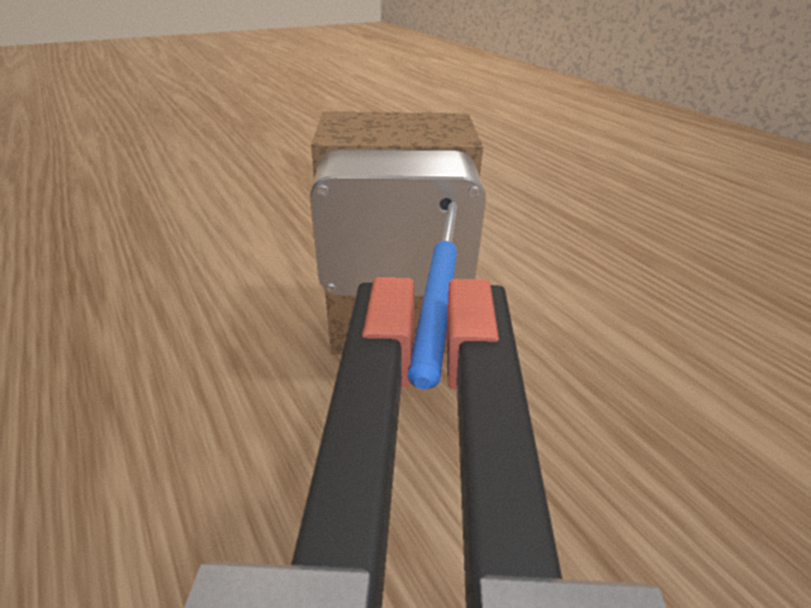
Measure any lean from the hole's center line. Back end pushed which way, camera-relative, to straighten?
Away from the camera.
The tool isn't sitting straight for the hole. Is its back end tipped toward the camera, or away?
Toward
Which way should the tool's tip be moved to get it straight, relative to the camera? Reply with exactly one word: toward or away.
toward
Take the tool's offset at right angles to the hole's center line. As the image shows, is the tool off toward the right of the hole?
Yes
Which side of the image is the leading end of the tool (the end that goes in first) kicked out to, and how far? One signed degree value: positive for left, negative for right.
-9°
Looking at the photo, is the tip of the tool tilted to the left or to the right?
To the right.
